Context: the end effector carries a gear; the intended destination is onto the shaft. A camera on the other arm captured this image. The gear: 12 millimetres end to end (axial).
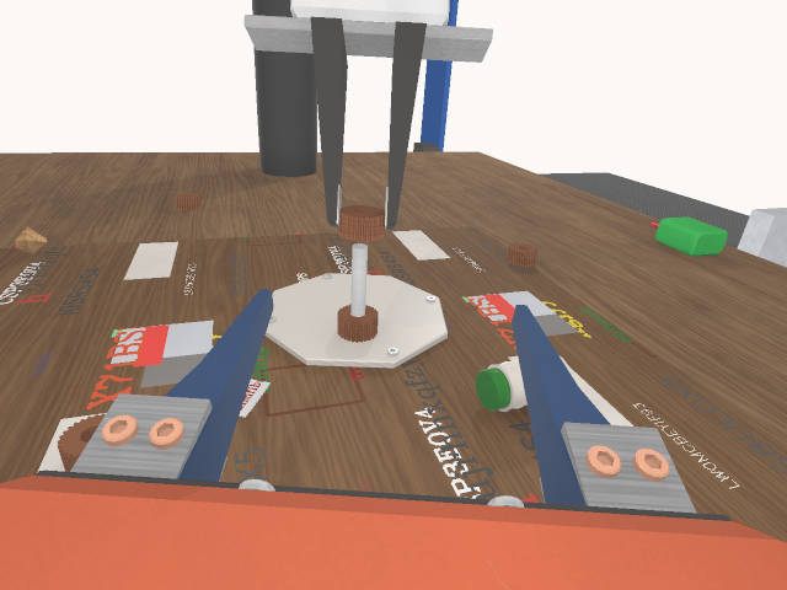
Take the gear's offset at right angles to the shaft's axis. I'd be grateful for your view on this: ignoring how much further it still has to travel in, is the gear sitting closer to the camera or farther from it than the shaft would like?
closer
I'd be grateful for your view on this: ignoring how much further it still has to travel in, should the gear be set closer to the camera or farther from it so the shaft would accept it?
farther
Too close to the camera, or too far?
Too close.
